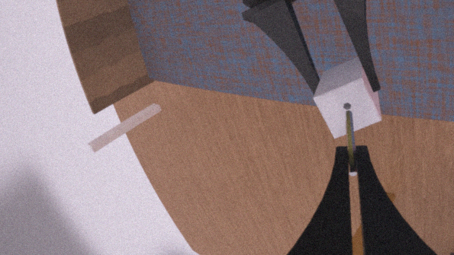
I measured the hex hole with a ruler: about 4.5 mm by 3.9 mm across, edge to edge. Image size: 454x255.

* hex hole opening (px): [347, 106]
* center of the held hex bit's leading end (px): [348, 112]
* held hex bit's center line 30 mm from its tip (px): [352, 162]
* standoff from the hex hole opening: 1.5 cm
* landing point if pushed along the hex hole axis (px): [349, 101]
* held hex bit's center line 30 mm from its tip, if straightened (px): [345, 142]
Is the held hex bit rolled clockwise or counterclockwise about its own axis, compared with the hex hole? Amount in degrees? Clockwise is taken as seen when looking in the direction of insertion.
Hard to tell from this view: somewhere between 22.0 degrees clockwise and 15.0 degrees counterclockwise. A closer look or another angle would help.
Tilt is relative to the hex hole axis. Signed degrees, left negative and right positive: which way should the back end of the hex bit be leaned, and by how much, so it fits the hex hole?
-6.7°
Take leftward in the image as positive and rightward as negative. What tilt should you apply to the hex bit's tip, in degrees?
-6.7°
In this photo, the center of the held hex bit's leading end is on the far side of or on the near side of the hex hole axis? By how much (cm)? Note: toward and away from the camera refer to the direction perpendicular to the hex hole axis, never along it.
near side, 0.3 cm
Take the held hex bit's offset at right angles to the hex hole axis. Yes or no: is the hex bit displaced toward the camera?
Yes
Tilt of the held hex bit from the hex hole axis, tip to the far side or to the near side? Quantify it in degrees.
near side, 20.9 degrees
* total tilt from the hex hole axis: 21.9 degrees
